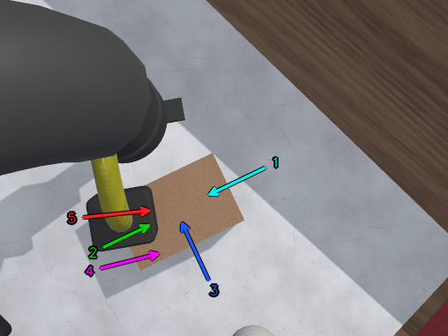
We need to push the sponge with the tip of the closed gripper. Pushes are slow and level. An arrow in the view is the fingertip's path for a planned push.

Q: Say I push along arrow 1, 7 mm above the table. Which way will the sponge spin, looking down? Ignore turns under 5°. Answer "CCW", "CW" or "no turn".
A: no turn

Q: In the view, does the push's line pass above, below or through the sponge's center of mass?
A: Through it

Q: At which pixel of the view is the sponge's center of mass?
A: [177, 210]

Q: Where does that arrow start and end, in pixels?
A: From [264, 168] to [209, 194]
